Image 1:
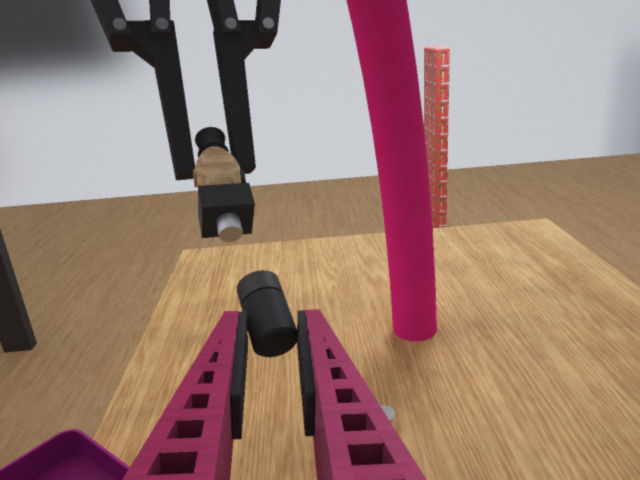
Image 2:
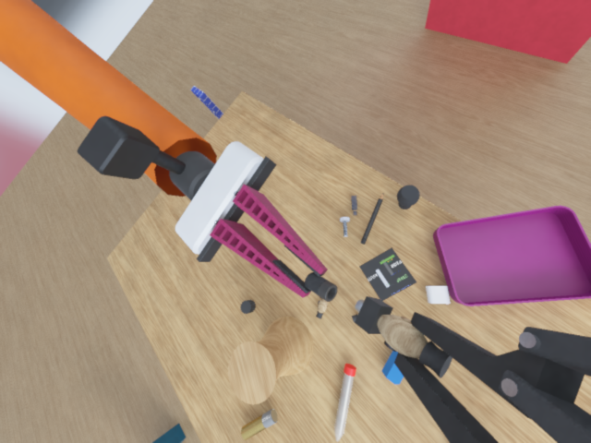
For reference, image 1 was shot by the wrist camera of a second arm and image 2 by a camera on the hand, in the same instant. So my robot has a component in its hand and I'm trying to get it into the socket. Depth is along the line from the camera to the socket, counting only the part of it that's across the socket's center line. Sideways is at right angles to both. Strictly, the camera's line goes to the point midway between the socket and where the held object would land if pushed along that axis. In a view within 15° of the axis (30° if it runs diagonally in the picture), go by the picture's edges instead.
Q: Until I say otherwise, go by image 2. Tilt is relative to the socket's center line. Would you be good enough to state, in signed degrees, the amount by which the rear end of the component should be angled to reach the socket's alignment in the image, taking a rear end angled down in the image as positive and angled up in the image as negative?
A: -3.4°
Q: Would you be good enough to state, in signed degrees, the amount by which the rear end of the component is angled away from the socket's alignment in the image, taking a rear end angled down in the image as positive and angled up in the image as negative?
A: +3.4°
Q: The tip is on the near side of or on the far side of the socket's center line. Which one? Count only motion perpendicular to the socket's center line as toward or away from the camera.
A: near side
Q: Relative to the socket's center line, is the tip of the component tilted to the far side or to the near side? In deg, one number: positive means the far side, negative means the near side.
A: 4.4
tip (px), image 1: (230, 234)
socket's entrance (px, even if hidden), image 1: (257, 284)
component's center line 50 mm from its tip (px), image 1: (211, 144)
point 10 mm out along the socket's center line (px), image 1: (250, 262)
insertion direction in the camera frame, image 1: [0.31, 0.68, -0.67]
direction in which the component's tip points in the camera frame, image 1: [0.26, 0.74, -0.62]
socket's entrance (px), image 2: (331, 293)
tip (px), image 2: (359, 304)
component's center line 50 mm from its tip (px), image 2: (439, 361)
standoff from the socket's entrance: 0.0232 m
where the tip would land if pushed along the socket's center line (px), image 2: (332, 288)
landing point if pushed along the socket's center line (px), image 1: (245, 283)
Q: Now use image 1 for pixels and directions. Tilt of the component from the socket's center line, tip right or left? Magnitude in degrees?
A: left, 3.4°
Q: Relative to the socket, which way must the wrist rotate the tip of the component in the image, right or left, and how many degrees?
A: Right, 3.4 degrees
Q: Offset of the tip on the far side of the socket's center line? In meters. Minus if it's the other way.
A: -0.0024
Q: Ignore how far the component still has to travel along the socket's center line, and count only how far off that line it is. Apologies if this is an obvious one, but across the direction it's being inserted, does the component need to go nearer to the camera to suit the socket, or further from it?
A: further
